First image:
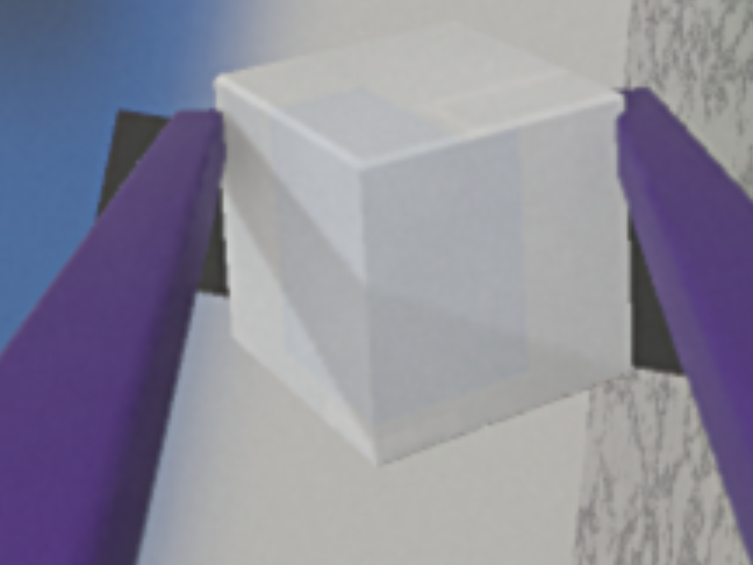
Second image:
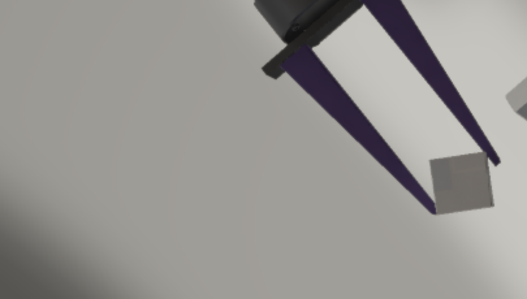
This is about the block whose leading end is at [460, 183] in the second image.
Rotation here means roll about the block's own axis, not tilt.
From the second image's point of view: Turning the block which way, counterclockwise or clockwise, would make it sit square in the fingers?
counterclockwise
